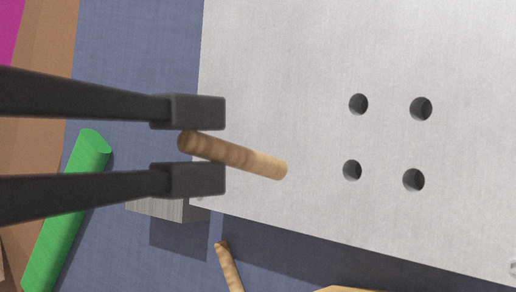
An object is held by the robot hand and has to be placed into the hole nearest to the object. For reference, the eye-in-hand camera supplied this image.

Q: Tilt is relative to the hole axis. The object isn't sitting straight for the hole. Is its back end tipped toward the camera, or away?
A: Away
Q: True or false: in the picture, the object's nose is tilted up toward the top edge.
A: False
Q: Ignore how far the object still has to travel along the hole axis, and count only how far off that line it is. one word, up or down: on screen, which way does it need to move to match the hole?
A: down
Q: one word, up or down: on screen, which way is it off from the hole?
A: up
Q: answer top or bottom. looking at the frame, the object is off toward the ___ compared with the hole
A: top
